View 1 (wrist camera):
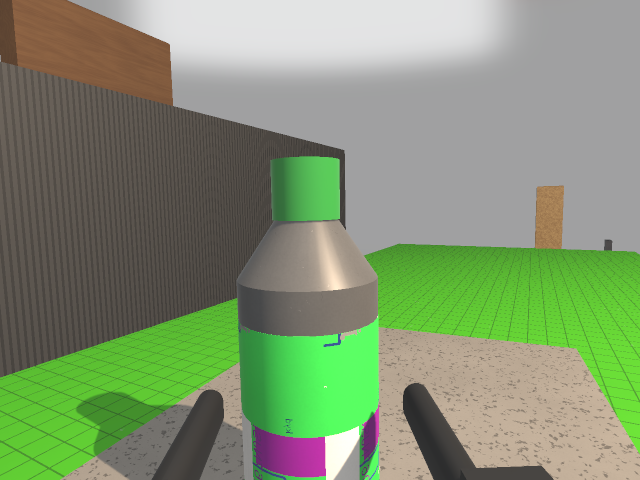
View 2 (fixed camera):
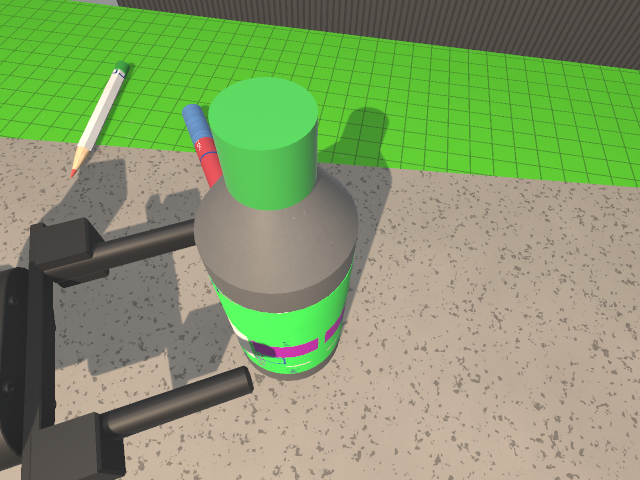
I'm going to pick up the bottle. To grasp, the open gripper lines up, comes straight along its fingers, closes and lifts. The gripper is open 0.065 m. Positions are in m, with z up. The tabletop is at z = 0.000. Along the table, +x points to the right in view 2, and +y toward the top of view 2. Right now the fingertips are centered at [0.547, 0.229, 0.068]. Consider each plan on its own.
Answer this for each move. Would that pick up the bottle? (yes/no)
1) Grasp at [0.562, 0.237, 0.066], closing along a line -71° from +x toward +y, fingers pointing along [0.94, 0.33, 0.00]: yes
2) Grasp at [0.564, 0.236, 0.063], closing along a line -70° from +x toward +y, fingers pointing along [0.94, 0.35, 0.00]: yes
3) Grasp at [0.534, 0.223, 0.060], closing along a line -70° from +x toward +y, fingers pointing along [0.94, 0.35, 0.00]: no
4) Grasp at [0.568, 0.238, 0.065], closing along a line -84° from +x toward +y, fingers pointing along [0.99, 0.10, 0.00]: yes
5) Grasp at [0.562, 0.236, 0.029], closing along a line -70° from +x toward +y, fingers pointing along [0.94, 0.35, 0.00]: yes
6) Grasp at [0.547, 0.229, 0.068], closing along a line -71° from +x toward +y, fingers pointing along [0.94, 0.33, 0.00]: no
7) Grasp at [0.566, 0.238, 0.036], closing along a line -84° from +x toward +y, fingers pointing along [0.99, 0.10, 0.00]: yes
